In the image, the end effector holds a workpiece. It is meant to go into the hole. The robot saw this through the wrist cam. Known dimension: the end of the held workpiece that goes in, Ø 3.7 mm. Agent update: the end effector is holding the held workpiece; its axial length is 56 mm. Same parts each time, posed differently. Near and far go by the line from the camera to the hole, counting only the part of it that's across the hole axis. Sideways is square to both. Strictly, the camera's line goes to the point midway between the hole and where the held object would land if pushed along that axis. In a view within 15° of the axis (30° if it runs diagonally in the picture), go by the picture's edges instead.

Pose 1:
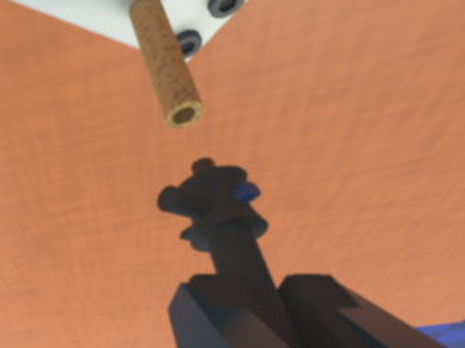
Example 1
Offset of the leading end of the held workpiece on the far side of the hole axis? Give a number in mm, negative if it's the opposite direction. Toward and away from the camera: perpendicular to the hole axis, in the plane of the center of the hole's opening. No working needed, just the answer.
0.0
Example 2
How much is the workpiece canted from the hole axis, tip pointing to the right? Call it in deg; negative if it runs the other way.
0
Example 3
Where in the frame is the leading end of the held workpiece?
(201, 163)
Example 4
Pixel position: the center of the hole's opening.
(184, 115)

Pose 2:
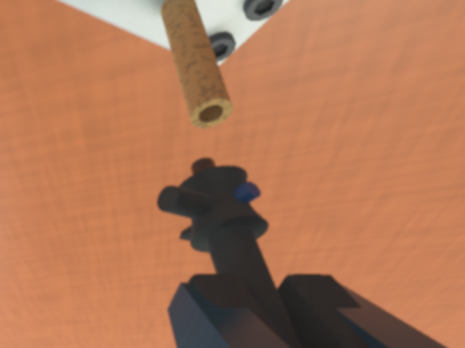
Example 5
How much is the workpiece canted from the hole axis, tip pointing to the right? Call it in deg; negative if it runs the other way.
-3
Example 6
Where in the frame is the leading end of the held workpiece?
(201, 163)
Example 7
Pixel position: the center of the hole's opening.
(211, 113)

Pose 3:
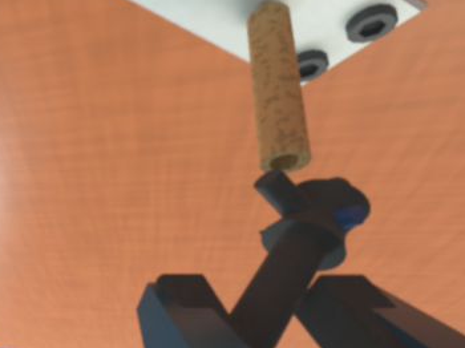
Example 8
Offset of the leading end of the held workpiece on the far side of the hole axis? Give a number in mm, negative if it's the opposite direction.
7.8
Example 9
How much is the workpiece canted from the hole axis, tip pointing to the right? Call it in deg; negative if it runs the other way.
22
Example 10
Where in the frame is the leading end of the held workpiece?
(337, 184)
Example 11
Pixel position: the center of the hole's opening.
(284, 162)

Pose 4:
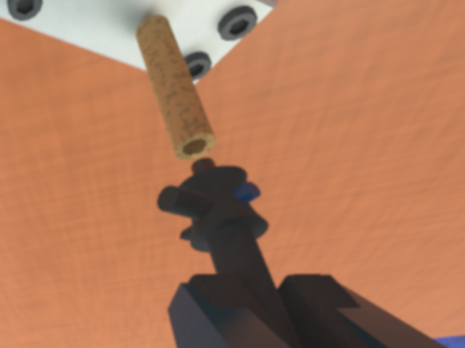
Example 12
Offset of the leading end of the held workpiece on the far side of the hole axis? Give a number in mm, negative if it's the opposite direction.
0.0
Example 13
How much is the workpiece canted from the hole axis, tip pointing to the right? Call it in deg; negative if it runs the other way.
0
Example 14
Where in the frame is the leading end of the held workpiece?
(201, 163)
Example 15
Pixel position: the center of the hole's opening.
(195, 147)

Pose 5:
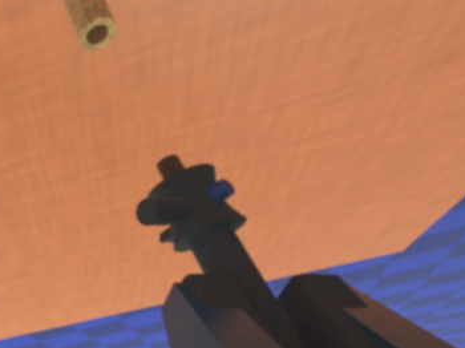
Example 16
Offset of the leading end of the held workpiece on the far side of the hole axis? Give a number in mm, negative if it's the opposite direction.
8.4
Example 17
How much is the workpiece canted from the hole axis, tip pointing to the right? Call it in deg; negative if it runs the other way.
-6
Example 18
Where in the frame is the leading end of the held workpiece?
(166, 160)
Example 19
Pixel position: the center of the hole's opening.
(97, 34)

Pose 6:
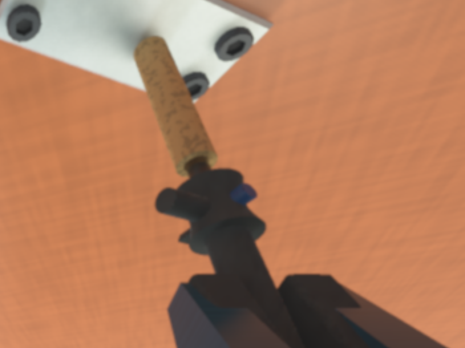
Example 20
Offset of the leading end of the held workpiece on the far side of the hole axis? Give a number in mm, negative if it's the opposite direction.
0.0
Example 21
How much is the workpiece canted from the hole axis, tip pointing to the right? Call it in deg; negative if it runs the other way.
0
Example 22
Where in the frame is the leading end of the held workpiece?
(198, 168)
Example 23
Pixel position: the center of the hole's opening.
(196, 164)

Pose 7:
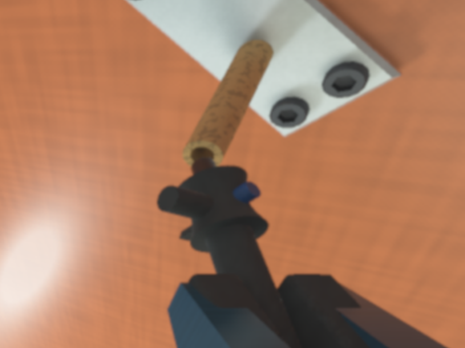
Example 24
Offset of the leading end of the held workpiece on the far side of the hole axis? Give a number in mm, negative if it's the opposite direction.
-2.6
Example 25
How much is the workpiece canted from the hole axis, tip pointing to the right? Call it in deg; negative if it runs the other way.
-34
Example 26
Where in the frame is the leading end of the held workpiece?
(201, 163)
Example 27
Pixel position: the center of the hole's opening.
(202, 155)

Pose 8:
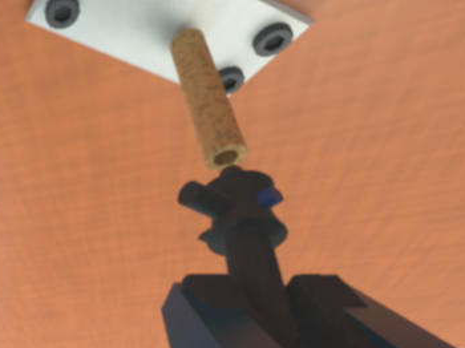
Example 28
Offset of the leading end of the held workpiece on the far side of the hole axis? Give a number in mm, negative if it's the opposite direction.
0.0
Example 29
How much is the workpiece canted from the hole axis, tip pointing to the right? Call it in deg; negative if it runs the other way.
4
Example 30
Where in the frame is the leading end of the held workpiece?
(230, 171)
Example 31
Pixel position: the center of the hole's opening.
(226, 158)
